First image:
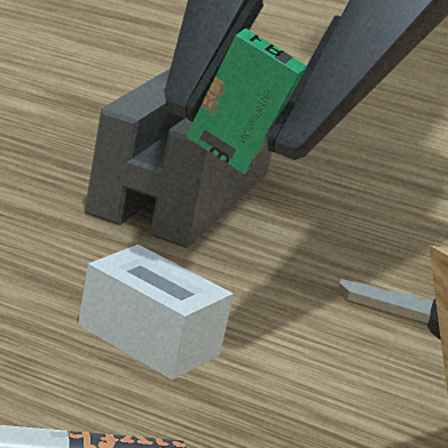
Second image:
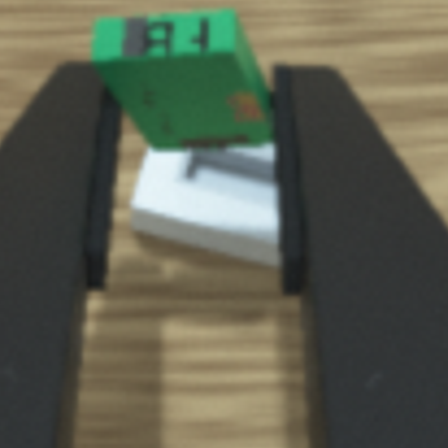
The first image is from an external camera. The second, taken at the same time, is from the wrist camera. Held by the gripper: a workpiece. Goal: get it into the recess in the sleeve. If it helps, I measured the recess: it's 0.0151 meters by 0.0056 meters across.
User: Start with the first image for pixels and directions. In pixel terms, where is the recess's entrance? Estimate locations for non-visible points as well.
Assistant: [160, 278]
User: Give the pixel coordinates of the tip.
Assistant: [219, 151]
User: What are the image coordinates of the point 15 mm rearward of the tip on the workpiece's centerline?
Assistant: [249, 93]
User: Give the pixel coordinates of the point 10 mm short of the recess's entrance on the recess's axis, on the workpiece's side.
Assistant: [168, 236]
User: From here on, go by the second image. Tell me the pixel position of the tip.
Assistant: [215, 131]
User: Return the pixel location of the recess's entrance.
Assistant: [244, 172]
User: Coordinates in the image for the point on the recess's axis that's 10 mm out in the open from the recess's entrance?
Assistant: [252, 153]
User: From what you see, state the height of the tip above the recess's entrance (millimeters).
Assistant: 30.6
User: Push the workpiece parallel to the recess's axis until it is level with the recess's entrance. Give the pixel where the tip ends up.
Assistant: [197, 191]
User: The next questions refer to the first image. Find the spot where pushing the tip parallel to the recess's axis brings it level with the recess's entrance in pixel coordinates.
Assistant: [192, 283]
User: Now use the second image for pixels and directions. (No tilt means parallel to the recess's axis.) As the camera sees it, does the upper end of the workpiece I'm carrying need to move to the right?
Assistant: Yes
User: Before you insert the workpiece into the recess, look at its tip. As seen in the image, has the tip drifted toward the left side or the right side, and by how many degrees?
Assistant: The right side, 16 degrees
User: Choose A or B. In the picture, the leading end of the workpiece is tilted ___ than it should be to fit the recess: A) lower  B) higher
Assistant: A
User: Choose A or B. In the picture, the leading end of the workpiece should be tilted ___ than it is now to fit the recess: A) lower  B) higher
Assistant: B
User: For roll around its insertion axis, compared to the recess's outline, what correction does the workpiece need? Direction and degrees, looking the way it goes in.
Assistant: Clockwise 14°
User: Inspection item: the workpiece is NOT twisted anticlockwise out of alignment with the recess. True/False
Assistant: False
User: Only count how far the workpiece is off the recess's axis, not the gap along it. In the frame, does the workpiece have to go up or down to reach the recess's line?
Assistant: It has to go up in the frame.
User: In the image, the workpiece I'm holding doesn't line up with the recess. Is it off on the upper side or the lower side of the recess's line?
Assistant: lower
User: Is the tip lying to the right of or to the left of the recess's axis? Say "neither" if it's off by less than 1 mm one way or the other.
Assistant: left
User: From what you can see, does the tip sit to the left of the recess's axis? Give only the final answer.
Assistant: yes
